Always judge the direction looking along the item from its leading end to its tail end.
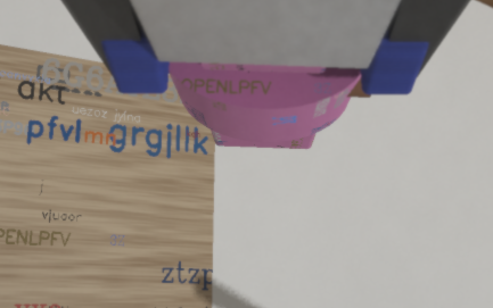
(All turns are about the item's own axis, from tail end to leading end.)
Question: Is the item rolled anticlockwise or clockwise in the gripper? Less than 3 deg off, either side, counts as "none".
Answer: none
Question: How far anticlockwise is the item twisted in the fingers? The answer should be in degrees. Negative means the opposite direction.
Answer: 2
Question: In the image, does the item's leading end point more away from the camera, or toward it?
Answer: away
